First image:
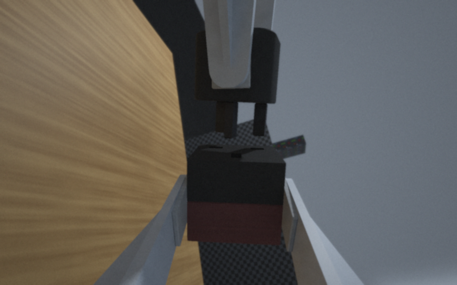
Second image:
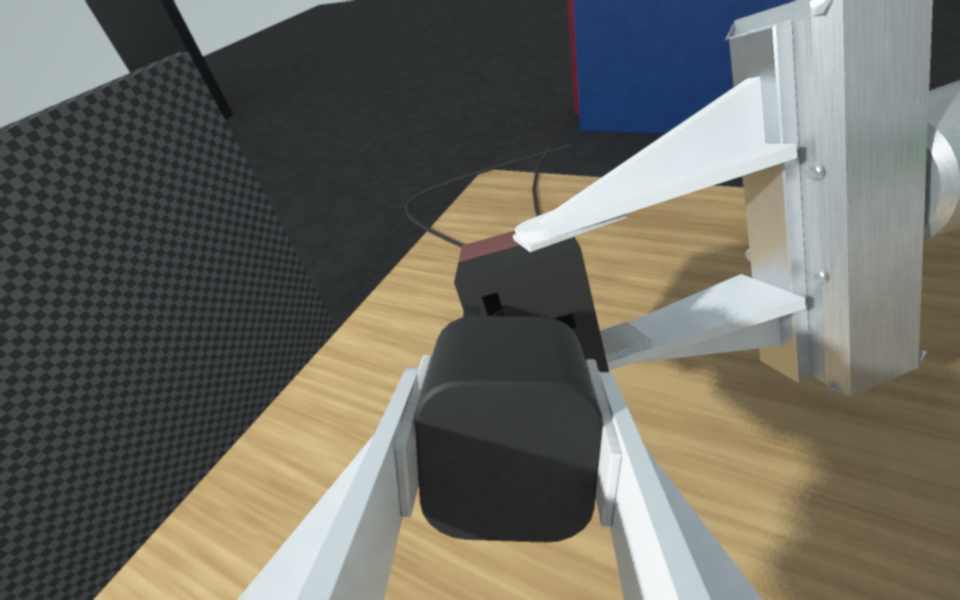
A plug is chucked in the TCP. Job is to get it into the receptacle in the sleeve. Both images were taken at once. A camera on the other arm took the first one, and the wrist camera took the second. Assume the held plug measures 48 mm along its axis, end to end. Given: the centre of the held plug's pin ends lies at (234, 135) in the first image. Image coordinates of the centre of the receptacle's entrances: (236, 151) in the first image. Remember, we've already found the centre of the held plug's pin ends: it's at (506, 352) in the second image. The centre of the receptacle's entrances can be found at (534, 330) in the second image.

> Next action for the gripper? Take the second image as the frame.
Roll the plug 16° anticlockwise, as seen from its rear end. Shift the plug 8.7 mm to the right and 2.5 mm nearer to the camera. Then push it straight in.
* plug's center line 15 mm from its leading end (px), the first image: (236, 107)
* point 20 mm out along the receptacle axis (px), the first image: (237, 111)
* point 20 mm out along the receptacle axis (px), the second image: (540, 365)
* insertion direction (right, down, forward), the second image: [0.03, -0.38, 0.92]
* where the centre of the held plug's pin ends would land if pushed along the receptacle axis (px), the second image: (505, 341)
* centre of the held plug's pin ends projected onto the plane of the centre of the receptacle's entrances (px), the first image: (234, 148)
